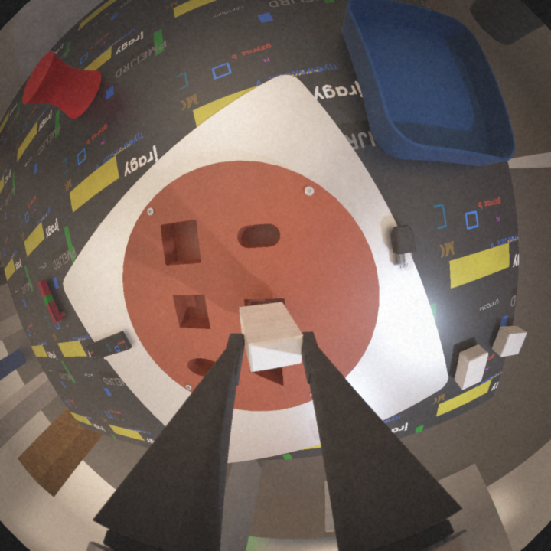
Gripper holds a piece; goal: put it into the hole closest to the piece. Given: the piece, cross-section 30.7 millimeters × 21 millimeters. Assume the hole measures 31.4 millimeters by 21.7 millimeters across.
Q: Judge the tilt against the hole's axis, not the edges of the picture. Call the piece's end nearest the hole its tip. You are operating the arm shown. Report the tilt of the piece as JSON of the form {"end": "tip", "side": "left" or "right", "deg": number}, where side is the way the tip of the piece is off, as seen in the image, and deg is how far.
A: {"end": "tip", "side": "left", "deg": 21}
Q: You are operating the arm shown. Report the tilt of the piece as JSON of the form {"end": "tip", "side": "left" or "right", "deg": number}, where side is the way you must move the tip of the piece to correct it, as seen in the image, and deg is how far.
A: {"end": "tip", "side": "right", "deg": 21}
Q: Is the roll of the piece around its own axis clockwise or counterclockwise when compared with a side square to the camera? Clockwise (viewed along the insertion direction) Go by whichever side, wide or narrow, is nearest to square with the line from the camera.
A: clockwise
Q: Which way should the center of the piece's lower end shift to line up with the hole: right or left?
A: right
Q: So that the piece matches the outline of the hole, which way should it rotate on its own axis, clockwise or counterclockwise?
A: counterclockwise
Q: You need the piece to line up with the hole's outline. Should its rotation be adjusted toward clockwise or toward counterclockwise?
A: It should be adjusted toward counterclockwise.
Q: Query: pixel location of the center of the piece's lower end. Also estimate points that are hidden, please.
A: (261, 316)
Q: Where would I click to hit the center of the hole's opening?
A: (265, 312)
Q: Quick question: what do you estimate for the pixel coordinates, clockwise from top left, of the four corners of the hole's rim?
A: (243, 299), (284, 298), (286, 324), (247, 324)
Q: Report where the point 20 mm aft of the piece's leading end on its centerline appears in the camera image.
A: (267, 331)
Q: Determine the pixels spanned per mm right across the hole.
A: 1.3
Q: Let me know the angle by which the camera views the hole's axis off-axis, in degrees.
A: 25
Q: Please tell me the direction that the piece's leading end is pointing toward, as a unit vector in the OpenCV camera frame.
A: [-0.25, -0.33, 0.91]
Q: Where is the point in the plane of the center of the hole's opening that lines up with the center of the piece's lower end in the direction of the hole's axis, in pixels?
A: (263, 310)
